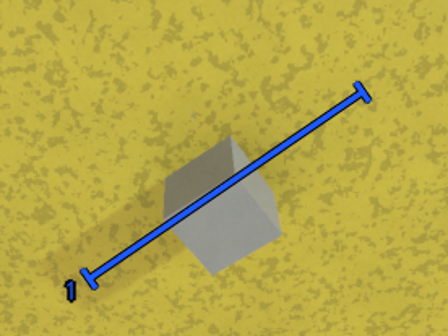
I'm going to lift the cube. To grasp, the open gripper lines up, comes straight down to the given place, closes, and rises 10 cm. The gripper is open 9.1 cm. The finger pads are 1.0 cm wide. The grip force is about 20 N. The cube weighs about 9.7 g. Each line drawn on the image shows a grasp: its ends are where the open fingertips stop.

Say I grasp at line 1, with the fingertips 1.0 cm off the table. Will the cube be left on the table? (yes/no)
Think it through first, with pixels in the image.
Open fingertips: (89, 278) and (362, 92)
Way in: clear.
The fingers overlap it by 1.2 cm from their tips.
Width at the pads: 2.2 cm
Once gripped, the pads press on it head-on.
Weight: about 9.7 g
Center of mass: (221, 205), 0.4 cm horizontally from the middle of where it's gripped
The pads can hold that.
Answer: no
